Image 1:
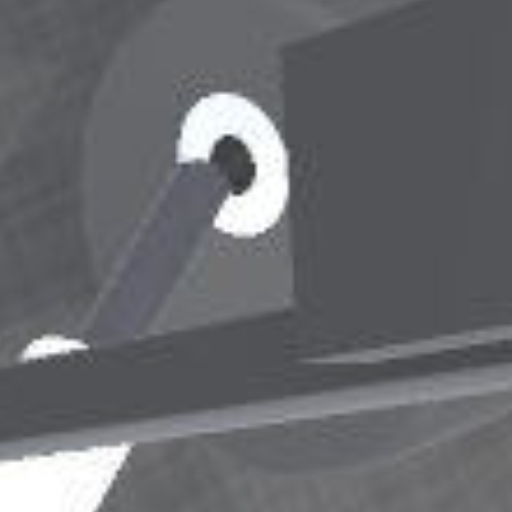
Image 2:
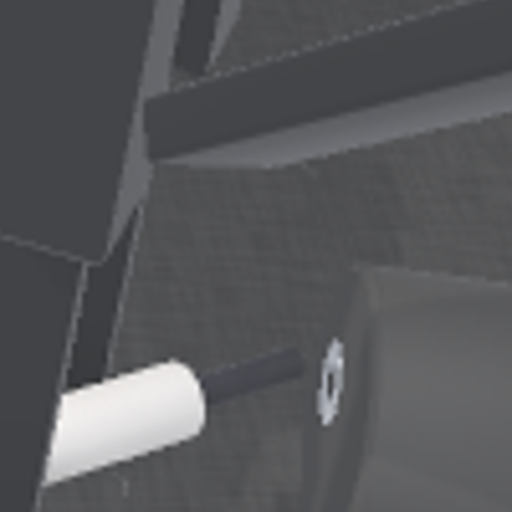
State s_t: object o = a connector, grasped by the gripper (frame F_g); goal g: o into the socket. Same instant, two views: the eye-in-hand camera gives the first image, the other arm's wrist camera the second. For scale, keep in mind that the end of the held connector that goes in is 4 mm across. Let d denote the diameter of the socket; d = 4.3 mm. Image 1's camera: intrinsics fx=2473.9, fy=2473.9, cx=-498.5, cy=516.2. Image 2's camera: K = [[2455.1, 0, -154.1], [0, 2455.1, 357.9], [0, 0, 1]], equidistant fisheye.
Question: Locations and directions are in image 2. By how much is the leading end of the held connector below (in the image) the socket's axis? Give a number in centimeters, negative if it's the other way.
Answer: -0.2
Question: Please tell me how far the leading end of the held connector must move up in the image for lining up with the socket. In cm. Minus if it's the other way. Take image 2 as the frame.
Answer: -0.2
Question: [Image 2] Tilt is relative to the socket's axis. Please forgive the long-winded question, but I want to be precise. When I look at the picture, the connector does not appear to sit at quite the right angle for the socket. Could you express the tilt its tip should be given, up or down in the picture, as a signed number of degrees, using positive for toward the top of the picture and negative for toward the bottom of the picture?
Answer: -19°
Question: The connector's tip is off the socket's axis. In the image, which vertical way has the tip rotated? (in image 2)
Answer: Up
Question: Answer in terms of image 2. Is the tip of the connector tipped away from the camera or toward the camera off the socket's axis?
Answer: away
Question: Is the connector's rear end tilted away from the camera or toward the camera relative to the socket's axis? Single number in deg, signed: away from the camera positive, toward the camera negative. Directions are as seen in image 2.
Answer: -29
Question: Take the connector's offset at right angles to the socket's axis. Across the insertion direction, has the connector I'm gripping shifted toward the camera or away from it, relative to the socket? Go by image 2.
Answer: It has shifted toward the camera.
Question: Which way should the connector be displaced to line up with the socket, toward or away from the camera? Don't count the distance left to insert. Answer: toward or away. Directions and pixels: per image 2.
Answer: away
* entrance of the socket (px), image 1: (233, 165)
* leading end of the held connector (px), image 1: (207, 173)
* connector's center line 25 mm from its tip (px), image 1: (39, 465)
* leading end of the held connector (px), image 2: (297, 361)
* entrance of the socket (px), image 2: (331, 383)
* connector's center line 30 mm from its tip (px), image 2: (95, 426)
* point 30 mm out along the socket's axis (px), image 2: (82, 352)
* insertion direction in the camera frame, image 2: [0.99, 0.12, 0.02]
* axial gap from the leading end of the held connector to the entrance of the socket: 0.5 cm
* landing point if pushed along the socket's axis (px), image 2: (335, 366)
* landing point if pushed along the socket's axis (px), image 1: (256, 155)
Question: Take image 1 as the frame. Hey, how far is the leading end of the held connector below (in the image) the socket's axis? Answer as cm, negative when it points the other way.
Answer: 0.0
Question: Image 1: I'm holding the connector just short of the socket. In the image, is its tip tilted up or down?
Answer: Up
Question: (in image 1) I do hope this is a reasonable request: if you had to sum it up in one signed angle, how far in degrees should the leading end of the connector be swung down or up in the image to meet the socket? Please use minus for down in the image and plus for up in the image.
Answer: -35°
